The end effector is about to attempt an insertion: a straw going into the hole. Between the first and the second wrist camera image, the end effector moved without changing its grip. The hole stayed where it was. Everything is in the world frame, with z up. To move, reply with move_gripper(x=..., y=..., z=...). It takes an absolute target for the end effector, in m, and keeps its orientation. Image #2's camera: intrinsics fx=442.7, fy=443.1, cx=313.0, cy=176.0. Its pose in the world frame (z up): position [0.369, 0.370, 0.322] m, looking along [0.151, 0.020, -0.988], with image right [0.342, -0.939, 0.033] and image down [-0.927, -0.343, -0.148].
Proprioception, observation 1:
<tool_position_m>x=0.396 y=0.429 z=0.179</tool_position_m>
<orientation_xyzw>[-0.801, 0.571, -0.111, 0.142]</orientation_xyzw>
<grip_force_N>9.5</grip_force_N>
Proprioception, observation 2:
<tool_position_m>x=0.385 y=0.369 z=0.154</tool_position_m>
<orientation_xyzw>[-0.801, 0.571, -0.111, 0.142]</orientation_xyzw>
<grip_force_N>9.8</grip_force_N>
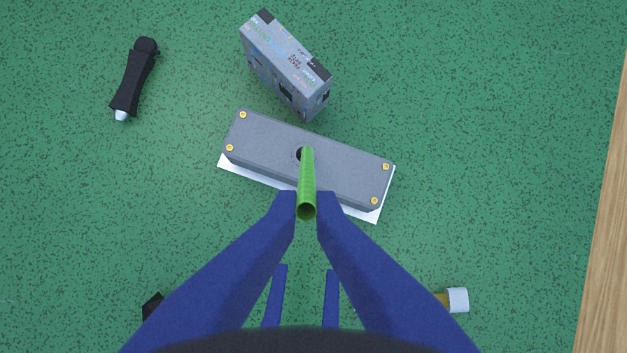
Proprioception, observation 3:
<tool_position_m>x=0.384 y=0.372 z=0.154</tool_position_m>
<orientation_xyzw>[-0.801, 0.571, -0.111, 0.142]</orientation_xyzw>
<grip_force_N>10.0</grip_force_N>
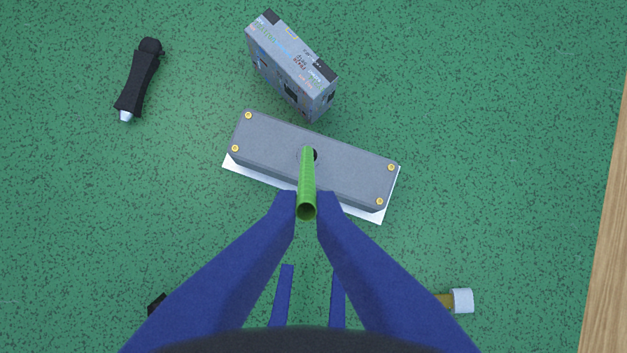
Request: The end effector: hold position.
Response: move_gripper(x=0.384, y=0.372, z=0.154)
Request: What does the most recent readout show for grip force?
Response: 10.0 N
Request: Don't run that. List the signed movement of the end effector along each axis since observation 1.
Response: x=-0.012 y=-0.057 z=-0.025
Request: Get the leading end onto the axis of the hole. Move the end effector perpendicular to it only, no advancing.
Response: move_gripper(x=0.385, y=0.371, z=0.154)
